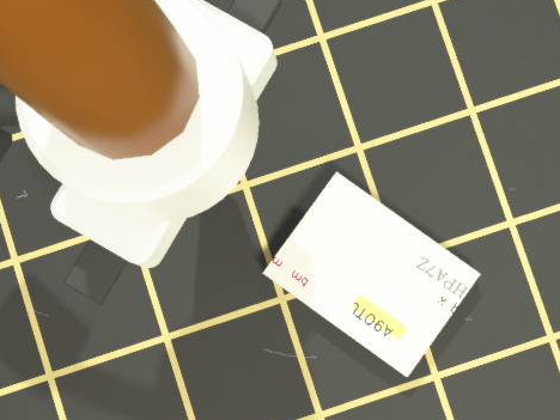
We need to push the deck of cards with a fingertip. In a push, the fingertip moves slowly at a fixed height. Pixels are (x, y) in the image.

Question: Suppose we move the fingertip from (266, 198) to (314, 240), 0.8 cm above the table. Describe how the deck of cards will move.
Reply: It slides along with almost no turn.
